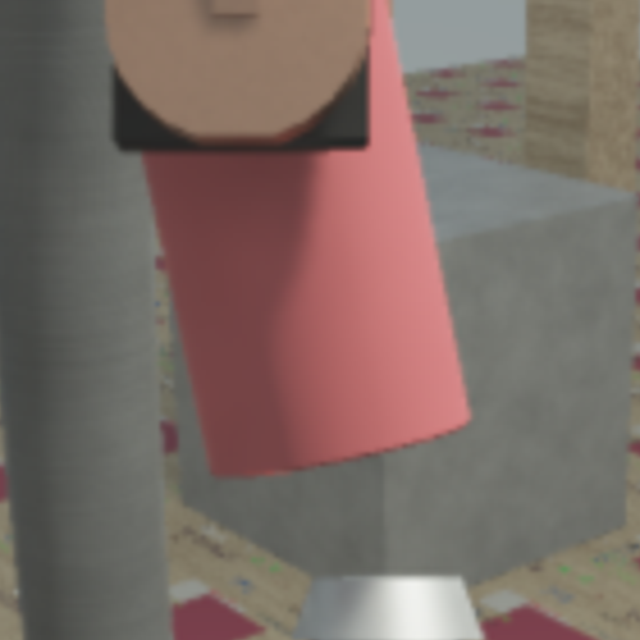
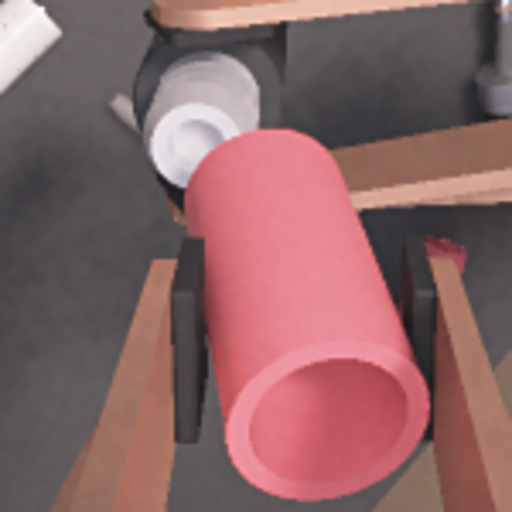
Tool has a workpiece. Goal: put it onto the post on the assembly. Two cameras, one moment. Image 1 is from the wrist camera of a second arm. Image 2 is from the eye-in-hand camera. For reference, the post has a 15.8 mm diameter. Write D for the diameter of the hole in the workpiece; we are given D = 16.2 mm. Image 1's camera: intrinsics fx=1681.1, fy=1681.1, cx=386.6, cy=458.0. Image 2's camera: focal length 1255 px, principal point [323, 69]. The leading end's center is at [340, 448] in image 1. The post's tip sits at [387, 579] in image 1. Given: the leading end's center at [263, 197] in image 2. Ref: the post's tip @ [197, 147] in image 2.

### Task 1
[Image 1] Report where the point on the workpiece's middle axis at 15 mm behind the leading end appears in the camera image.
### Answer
[300, 258]

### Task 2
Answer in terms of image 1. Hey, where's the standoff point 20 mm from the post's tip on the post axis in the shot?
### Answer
[387, 339]

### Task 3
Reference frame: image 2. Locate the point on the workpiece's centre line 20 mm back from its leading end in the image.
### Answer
[291, 291]

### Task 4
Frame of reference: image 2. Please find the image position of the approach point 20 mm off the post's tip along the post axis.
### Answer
[183, 202]

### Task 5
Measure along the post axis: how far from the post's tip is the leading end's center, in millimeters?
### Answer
10.2 mm

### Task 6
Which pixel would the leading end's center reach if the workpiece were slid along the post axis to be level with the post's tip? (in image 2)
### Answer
[265, 169]

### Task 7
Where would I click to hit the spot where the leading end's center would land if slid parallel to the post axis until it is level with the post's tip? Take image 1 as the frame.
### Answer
[340, 579]

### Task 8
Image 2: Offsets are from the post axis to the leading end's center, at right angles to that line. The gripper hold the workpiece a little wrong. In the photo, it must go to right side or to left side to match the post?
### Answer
Left side

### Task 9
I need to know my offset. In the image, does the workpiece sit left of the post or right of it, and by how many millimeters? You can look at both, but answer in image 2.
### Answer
Right of it, 9.7 mm

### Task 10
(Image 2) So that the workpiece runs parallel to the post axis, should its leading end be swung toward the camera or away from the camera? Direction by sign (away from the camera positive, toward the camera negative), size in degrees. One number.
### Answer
+9.5

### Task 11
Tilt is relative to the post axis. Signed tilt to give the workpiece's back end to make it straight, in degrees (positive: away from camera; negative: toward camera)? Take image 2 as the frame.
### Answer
-9.5°

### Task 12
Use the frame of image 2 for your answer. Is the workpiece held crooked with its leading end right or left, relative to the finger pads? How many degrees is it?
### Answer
10.6° left

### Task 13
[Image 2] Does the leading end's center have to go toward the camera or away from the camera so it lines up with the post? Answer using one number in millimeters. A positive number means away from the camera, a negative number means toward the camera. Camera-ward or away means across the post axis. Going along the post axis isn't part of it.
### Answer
-1.7

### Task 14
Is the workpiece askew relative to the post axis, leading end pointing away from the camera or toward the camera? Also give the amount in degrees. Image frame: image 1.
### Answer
10.2° away

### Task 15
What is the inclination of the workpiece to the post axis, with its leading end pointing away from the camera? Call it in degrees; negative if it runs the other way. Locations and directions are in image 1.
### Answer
+10.2
